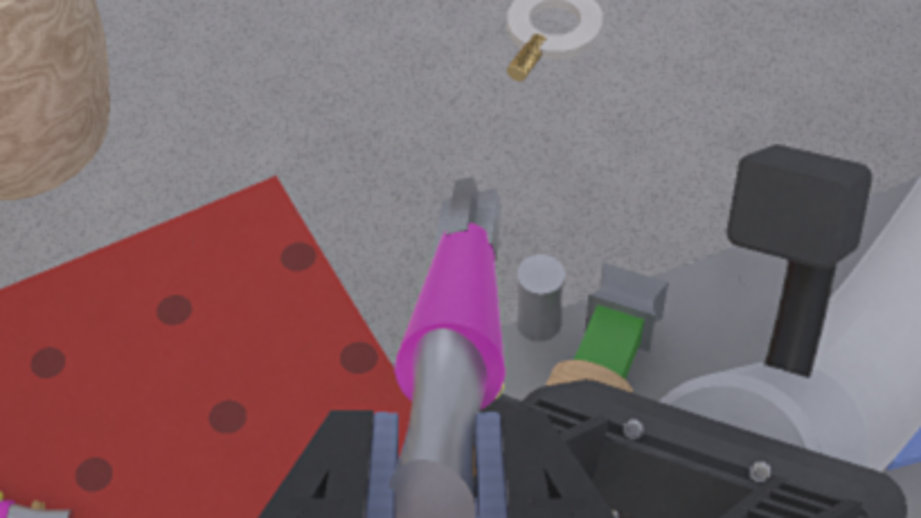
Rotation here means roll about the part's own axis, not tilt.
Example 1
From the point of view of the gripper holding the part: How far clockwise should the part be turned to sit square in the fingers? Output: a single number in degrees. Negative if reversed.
16
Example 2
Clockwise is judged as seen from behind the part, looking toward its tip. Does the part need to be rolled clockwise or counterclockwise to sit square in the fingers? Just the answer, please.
Clockwise
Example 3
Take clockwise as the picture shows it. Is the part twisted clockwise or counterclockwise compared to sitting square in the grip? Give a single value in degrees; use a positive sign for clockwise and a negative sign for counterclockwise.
-16
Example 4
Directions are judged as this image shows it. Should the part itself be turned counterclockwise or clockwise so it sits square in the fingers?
Clockwise
